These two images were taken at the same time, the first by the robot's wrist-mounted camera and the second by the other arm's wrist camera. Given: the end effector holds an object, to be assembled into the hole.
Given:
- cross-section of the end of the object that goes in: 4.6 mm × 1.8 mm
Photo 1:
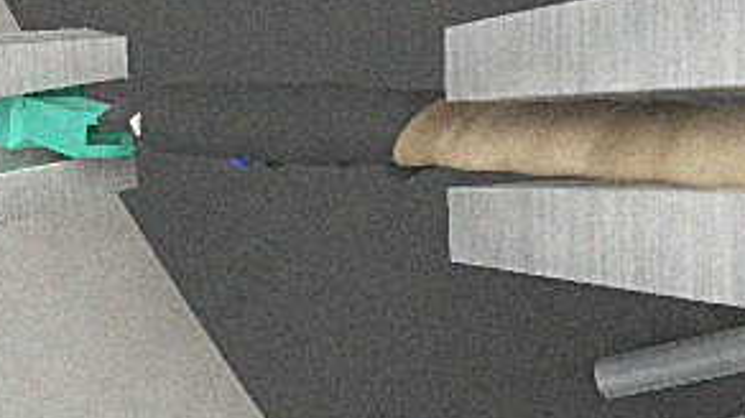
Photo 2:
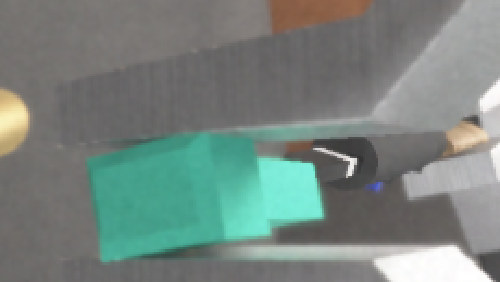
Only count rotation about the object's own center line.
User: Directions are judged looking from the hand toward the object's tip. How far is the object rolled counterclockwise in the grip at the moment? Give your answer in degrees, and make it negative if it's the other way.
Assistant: +30
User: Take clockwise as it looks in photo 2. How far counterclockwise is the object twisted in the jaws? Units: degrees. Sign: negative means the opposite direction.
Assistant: -30
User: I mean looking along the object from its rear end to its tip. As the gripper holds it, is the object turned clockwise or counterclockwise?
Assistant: counterclockwise
